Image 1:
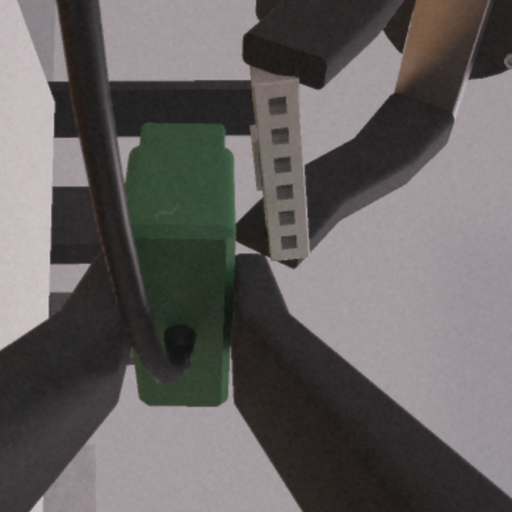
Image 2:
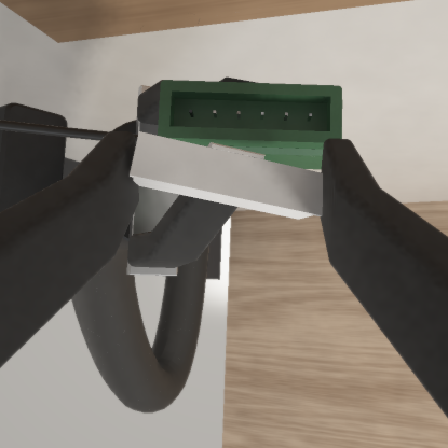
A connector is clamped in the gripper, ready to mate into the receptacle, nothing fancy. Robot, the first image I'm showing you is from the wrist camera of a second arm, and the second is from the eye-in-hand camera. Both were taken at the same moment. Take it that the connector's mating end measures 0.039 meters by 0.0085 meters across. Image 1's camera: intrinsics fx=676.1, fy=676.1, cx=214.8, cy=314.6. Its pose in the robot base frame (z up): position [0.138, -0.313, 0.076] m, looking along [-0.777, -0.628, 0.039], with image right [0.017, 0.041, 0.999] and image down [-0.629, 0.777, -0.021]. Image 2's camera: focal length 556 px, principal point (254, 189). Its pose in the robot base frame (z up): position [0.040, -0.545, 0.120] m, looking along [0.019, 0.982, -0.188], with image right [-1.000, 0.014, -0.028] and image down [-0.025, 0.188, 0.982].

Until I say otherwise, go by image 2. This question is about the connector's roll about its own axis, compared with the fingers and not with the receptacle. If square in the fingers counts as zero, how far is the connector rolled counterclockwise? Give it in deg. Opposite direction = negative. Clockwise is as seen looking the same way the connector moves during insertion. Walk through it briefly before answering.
Across its leading end, its midline runs from (137, 166) to (301, 202)
Square in the fingers, that would run from (135, 179) to (302, 189)
So it's rolled about 9° clockwise
Answer: -9
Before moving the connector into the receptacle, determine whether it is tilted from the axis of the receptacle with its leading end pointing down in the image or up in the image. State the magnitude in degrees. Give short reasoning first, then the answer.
Leading end at (221, 184)
10 mm back along its center line: (228, 178)
If it were straight, that would be at (219, 177)
The difference has a component of 0.6 px down in the image
At about 4.6 px/mm, that's 0.6 / 4.6 = 0.1 mm
Its rear end leans asin(0.1 / 10) = 1° that way, so its leading end points up in the image
Answer: up, 1°
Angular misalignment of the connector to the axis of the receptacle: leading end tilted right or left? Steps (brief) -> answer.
Leading end at (221, 184)
10 mm back along its center line: (228, 178)
If it were straight, that would be at (219, 177)
The difference has a component of 9.6 px right
At about 4.68 px/mm, that's 9.6 / 4.68 = 2.1 mm
Its rear end leans asin(2.1 / 10) = 12° that way, so its leading end points left
Answer: left
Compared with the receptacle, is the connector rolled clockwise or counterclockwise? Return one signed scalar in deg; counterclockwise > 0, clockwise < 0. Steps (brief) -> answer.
Across its leading end, its midline runs from (137, 166) to (301, 202)
Matched to the receptacle, that would run from (135, 179) to (302, 189)
So it's rolled about 9° clockwise
Answer: -9
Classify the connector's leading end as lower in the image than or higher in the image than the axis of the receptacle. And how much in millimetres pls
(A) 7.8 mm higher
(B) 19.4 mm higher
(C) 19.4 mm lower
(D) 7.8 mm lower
C
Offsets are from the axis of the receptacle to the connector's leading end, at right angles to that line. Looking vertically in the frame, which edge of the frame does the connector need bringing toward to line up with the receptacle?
The top edge
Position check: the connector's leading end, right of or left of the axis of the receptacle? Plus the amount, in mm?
left, 6.7 mm
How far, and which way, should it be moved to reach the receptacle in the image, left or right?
6.7 mm right
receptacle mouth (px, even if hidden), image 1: (185, 220)
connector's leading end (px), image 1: (283, 178)
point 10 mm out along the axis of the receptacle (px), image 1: (187, 188)
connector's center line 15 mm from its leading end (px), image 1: (278, 147)
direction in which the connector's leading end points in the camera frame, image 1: [-0.01, 0.61, -0.79]
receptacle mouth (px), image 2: (250, 111)
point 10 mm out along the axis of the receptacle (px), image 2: (250, 98)
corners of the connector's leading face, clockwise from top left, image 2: (141, 148), (303, 184), (298, 219), (133, 184)
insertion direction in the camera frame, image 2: [-0.01, 0.14, 0.99]
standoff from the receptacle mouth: 5.9 mm
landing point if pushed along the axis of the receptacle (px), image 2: (222, 188)
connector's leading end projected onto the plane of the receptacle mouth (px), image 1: (285, 198)
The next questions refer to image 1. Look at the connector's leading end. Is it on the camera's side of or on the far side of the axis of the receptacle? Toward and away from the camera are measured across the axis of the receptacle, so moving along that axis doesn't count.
camera's side
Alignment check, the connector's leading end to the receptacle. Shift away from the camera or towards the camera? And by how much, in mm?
away, 5.1 mm
